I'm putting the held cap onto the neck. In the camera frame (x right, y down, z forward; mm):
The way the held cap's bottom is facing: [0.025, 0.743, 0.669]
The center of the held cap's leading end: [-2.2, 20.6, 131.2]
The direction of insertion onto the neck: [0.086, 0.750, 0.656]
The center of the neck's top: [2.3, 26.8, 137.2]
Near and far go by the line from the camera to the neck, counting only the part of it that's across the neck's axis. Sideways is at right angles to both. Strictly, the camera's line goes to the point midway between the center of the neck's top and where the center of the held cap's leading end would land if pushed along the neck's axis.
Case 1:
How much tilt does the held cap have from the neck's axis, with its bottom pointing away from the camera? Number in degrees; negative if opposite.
+1
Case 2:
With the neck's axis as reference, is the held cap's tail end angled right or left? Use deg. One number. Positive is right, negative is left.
+3
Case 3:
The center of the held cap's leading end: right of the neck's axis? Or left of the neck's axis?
Left
